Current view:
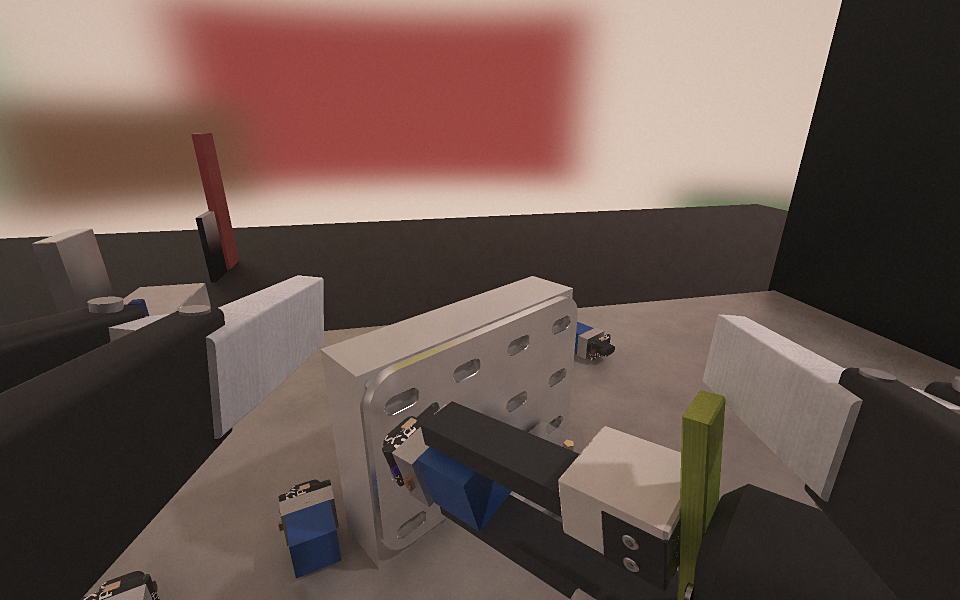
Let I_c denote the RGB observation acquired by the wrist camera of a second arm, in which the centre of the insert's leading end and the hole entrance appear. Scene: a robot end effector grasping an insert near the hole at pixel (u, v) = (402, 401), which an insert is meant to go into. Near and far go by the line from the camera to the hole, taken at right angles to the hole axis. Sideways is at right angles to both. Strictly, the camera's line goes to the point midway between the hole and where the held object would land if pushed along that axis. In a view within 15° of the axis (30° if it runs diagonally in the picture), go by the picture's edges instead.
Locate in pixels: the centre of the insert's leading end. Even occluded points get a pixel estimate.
(399, 433)
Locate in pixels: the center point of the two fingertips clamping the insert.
(446, 458)
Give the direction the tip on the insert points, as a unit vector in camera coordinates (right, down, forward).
[-0.74, -0.14, 0.65]
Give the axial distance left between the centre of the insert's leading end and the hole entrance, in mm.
25.2 mm
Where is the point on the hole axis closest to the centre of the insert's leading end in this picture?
(431, 422)
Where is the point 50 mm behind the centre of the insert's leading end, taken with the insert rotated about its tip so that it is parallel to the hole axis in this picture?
(471, 492)
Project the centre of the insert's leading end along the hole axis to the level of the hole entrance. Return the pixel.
(371, 409)
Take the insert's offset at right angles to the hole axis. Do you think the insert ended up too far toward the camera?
Yes
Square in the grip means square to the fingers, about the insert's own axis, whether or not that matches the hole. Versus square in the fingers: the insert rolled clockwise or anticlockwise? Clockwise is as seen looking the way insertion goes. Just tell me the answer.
anticlockwise
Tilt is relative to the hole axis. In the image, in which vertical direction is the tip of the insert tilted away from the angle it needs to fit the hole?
Down
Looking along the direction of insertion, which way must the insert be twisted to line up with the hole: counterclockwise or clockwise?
clockwise
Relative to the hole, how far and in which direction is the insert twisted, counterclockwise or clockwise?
It's twisted 13° counterclockwise.
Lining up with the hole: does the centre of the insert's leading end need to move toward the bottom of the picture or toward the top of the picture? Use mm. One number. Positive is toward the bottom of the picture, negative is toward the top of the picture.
-12.8
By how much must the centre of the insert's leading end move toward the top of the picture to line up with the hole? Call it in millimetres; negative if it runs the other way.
+12.8
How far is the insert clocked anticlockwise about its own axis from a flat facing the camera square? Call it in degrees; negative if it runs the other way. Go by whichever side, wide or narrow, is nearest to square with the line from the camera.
-28
